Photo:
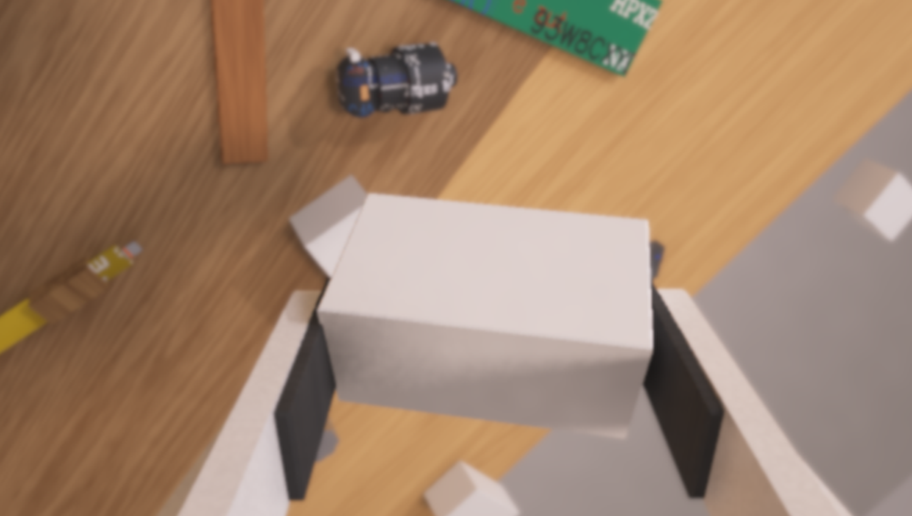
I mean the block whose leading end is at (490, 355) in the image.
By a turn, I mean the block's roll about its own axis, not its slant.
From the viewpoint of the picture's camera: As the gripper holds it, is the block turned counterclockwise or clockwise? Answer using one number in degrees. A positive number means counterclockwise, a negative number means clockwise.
-10
